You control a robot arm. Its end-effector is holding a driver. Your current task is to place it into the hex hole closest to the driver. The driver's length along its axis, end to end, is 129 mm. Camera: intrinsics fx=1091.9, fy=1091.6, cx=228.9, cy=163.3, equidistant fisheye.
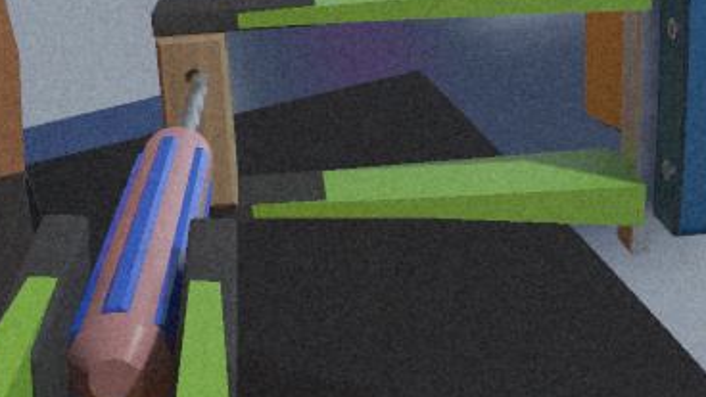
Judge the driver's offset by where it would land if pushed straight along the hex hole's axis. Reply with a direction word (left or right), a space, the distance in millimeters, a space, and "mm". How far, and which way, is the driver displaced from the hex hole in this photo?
right 1.7 mm
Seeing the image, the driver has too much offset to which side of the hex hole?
The right
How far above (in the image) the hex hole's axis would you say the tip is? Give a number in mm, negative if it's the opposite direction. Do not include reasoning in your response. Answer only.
1.7
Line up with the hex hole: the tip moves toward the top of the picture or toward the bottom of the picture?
Down
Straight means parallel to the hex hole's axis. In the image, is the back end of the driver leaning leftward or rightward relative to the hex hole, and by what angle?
Leftward, 2°
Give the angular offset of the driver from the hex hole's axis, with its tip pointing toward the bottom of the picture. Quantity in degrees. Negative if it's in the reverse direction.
0
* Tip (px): [200, 79]
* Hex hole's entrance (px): [194, 78]
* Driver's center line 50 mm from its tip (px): [180, 151]
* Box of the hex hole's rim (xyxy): [184, 68, 204, 88]
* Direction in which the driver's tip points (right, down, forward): [0.05, -0.32, 0.95]
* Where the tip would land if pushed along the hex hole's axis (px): [201, 71]
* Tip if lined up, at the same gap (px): [193, 87]
